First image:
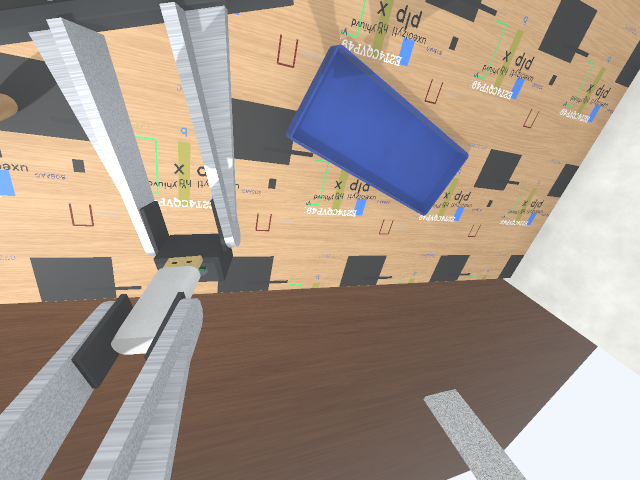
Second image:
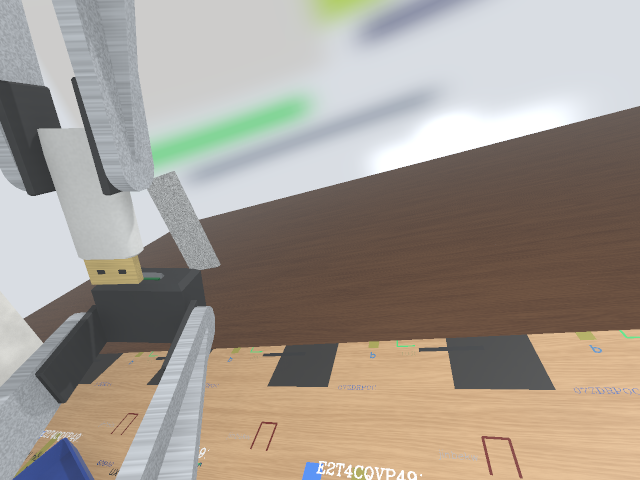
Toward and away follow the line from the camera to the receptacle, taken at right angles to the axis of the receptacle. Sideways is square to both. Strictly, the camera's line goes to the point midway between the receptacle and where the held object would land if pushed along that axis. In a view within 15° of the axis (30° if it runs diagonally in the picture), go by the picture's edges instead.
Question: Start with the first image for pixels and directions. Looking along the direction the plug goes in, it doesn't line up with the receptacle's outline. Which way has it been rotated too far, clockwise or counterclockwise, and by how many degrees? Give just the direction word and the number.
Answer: counterclockwise 3.4
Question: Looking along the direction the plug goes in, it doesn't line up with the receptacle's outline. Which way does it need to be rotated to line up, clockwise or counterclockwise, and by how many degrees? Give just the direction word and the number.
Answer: clockwise 3.4
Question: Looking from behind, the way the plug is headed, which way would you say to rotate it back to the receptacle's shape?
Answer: Clockwise.
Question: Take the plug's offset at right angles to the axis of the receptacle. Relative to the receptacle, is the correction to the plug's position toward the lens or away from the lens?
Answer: Away from the lens
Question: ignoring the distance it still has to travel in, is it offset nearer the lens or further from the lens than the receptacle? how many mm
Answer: nearer the lens, 7.7 mm
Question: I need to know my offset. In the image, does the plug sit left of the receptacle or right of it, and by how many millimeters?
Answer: Left of it, 4.0 mm
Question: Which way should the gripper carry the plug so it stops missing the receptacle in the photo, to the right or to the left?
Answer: It should carry it to the right.
